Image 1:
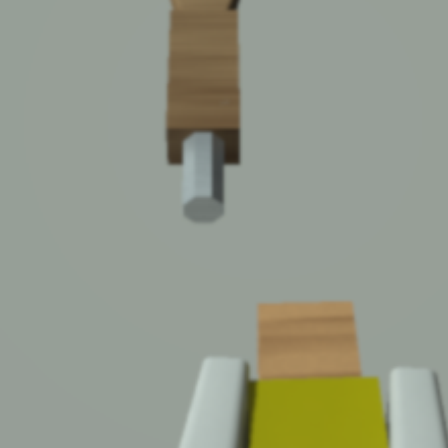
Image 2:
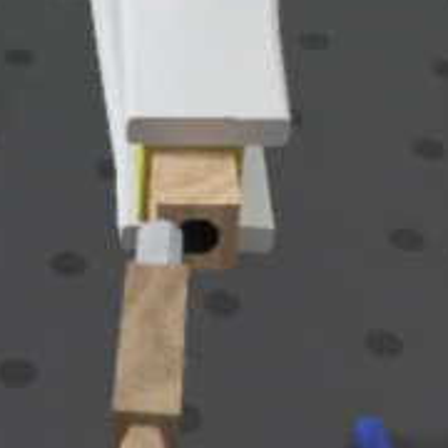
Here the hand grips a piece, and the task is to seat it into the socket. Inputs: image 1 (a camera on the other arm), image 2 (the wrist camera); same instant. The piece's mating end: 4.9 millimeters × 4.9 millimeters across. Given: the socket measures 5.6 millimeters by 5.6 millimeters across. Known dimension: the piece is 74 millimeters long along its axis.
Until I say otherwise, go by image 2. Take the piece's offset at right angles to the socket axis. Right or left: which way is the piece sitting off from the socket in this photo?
left

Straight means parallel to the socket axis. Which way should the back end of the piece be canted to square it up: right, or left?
It should be canted right.

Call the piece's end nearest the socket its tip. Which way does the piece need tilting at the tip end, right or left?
Left

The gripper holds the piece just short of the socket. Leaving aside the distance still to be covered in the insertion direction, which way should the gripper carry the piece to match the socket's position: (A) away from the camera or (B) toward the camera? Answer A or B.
A

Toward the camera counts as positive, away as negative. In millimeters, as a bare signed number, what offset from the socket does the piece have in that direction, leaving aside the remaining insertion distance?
11.7
